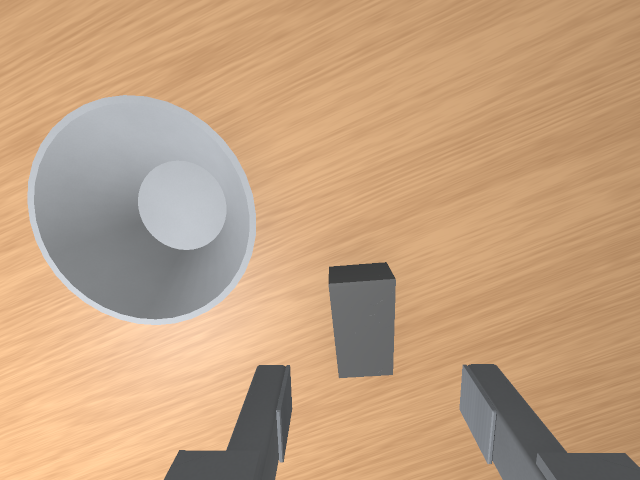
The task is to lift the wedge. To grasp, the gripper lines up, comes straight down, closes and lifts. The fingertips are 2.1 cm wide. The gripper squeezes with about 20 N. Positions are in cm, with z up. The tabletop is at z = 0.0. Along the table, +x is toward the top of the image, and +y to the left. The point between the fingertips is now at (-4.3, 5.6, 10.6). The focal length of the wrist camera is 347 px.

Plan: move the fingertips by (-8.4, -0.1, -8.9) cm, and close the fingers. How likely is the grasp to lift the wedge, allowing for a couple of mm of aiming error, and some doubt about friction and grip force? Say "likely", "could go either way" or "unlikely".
unlikely
